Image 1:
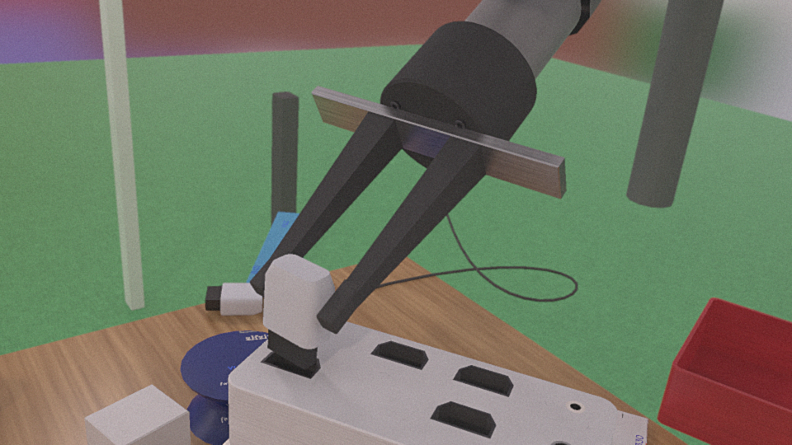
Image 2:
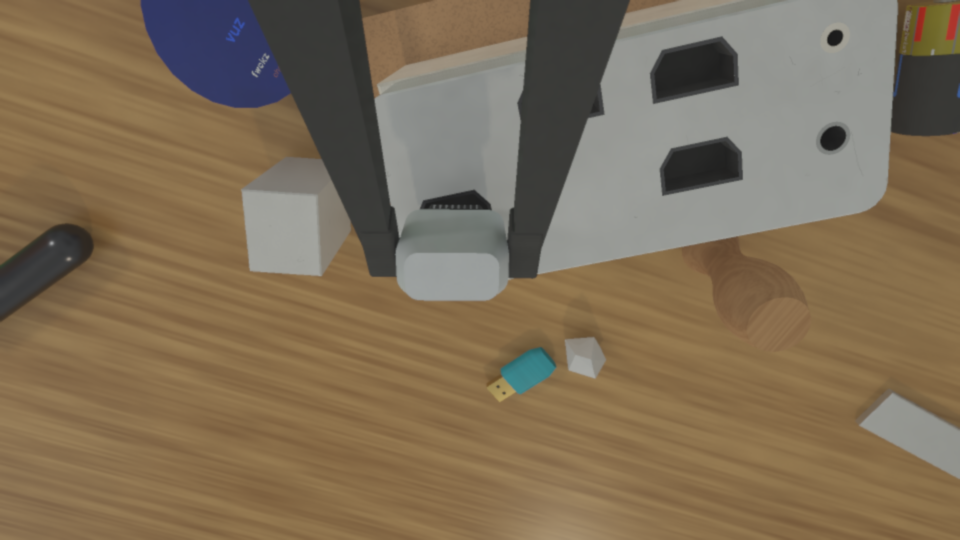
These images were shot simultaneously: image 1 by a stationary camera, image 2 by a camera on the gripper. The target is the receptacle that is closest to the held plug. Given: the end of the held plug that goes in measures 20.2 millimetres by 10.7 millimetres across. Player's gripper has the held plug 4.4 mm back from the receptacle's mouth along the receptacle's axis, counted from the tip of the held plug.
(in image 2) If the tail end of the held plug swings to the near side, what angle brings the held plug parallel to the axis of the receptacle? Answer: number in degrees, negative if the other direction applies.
-1

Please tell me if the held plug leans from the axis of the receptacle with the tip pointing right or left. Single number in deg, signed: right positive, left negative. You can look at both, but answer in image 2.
-2

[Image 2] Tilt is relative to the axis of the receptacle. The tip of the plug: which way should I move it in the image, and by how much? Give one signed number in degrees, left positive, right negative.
-2°

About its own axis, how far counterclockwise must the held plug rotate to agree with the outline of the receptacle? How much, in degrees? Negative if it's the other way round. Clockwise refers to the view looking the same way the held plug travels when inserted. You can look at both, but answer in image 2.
+13

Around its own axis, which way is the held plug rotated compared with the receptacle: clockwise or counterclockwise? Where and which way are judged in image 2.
clockwise

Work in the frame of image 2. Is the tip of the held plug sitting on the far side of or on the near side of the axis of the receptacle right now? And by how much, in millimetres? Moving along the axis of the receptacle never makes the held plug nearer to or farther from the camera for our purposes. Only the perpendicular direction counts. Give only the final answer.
0.1 mm to the far side
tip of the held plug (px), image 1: [294, 353]
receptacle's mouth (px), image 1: [293, 361]
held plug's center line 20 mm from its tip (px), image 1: [297, 311]
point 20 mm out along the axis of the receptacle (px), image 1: [294, 319]
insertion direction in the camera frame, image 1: [-0.08, 0.91, 0.40]
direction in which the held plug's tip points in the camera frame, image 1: [-0.12, 0.90, 0.41]
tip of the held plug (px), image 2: [455, 222]
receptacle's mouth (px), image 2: [453, 216]
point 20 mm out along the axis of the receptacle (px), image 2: [449, 240]
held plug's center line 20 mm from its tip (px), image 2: [453, 246]
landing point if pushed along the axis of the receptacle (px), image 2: [456, 217]
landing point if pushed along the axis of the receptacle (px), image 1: [294, 362]

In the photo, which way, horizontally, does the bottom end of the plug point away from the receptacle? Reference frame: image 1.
Left

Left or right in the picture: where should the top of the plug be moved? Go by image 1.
Left
